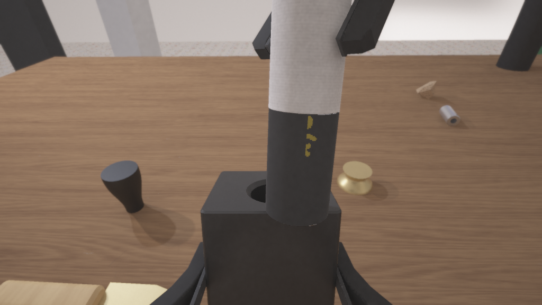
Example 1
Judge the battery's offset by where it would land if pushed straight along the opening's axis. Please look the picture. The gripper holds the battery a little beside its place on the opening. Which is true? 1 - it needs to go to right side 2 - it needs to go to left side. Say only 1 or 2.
2
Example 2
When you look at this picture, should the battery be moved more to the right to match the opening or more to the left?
left
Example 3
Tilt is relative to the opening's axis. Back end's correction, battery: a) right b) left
b
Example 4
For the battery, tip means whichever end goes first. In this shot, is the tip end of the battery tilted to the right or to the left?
It's tilted to the left.
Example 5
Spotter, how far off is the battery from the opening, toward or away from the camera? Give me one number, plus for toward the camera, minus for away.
+17.0 mm
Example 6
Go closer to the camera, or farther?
Farther.
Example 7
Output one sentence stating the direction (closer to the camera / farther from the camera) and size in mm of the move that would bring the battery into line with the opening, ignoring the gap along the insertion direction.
Move it 17.0 mm farther from the camera.
